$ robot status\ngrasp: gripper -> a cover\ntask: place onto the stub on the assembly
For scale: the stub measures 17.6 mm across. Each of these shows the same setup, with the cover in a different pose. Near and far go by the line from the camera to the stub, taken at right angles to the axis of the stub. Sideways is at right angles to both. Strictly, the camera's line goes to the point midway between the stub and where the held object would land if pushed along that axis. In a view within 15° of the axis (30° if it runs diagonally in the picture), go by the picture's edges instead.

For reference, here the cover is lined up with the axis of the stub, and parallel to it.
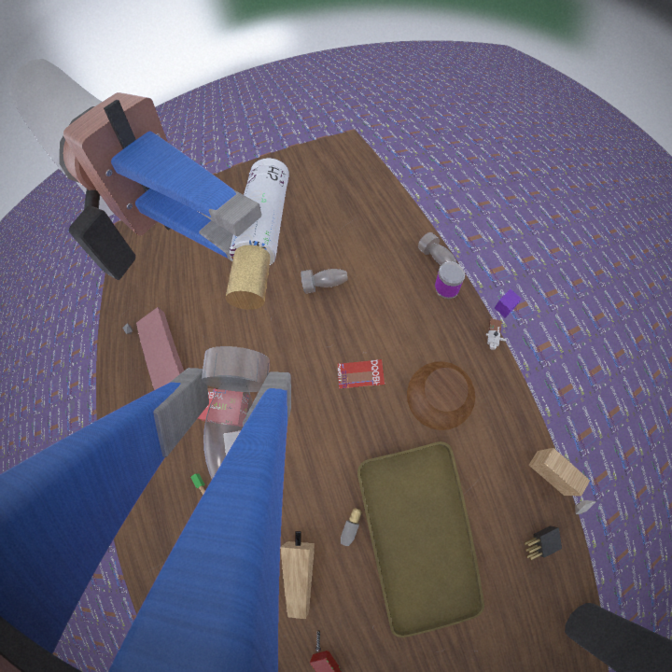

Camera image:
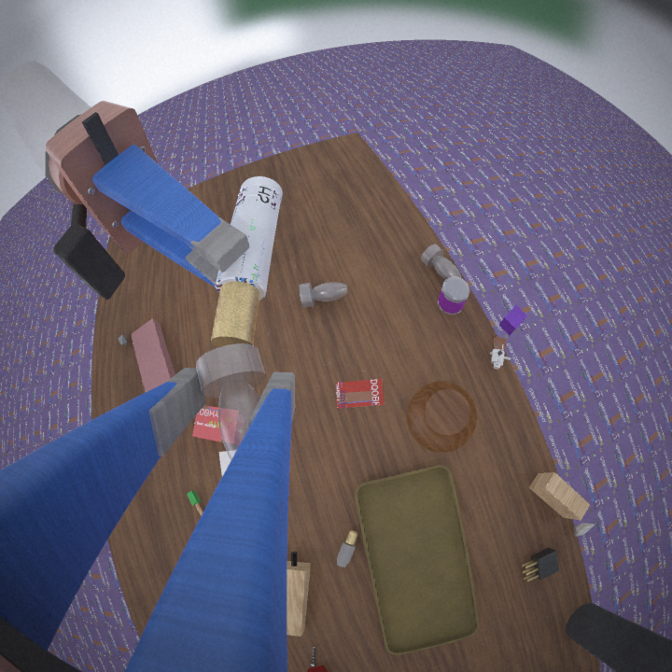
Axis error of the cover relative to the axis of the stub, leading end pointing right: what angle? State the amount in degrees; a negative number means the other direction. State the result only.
-20.4

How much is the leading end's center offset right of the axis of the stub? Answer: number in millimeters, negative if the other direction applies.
-1.1

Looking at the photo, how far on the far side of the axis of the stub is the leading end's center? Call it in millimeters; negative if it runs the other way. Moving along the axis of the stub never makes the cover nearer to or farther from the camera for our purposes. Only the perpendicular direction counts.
4.2

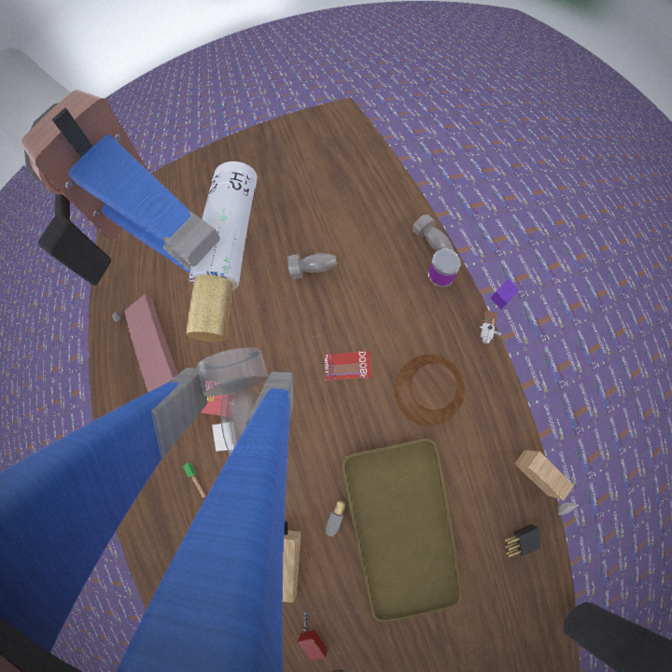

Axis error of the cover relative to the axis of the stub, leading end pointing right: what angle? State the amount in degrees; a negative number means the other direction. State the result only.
-17.8

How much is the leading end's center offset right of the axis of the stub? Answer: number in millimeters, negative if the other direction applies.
10.4

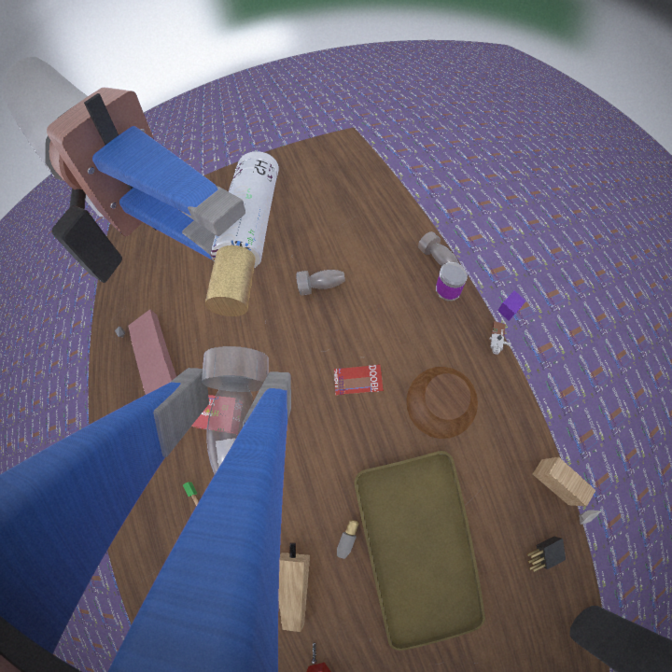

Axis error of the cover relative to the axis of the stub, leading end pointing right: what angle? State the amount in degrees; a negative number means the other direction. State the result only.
-2.8

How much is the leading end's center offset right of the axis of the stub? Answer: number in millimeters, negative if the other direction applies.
7.0

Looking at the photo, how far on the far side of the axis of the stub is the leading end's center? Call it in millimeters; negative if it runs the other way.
9.9

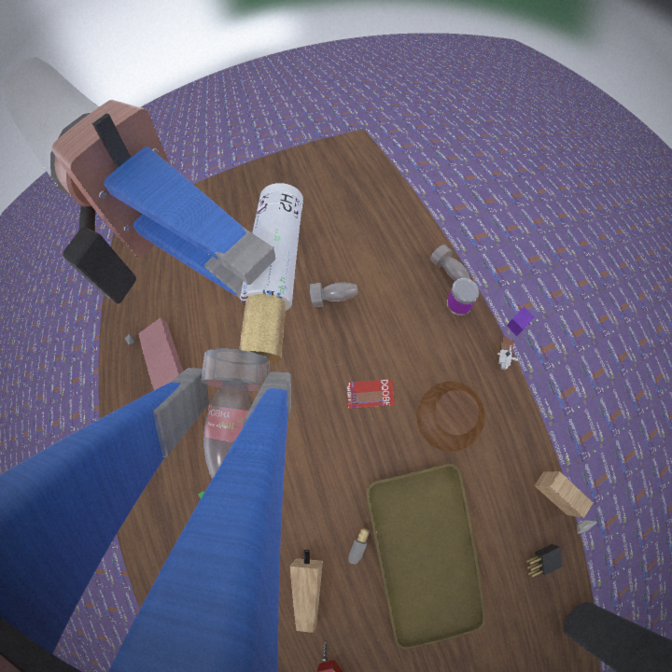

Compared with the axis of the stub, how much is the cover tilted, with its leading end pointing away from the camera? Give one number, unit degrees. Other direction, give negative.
-2.1

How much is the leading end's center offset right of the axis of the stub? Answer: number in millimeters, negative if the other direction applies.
-9.3

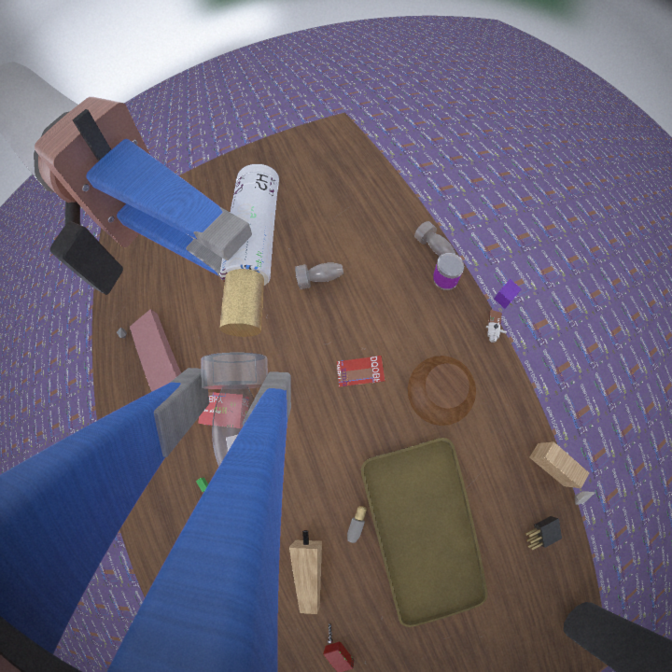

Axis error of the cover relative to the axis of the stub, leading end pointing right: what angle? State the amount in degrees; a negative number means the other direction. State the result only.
-4.5

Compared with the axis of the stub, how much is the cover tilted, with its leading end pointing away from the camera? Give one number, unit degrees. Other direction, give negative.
-4.1

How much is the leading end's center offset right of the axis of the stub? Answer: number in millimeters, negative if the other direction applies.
-2.0

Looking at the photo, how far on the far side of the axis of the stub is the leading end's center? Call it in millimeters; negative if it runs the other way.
-0.1

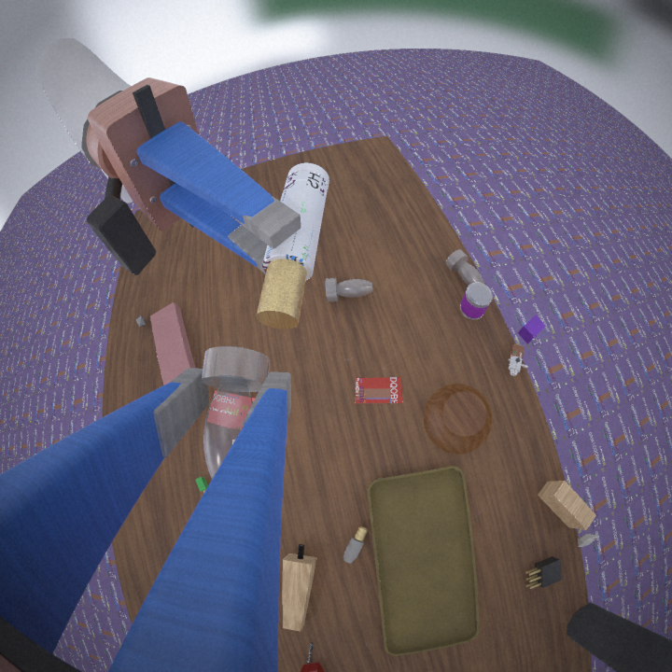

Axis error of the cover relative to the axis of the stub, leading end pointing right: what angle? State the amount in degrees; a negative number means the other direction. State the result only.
-5.0

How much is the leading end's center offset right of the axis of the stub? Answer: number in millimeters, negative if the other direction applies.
-13.1

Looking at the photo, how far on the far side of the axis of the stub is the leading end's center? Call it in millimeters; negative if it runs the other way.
8.6
